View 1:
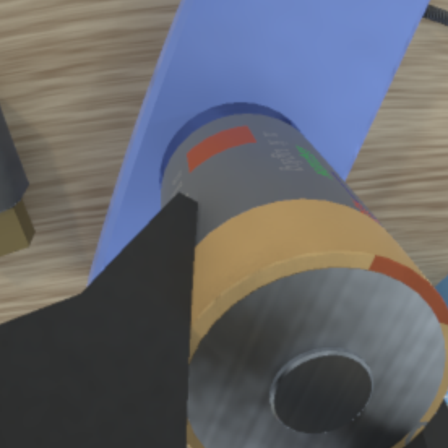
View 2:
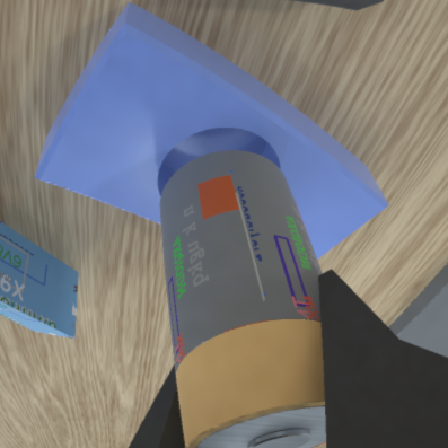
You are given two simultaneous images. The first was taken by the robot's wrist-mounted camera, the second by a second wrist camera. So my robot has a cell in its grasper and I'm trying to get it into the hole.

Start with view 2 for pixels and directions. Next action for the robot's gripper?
It's lined up and straight, so slide it straight in.
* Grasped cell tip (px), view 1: [244, 194]
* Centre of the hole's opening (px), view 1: [238, 178]
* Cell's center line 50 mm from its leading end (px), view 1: [299, 333]
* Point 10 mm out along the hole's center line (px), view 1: [244, 195]
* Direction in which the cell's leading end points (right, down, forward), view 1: [-0.20, -0.53, 0.83]
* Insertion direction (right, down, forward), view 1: [-0.20, -0.53, 0.83]
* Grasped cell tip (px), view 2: [225, 202]
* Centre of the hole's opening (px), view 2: [219, 179]
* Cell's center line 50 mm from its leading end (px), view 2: [266, 383]
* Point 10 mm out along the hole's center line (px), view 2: [225, 203]
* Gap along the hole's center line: 9.8 mm
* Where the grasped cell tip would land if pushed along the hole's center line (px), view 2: [219, 179]
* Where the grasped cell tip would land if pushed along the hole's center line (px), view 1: [238, 178]
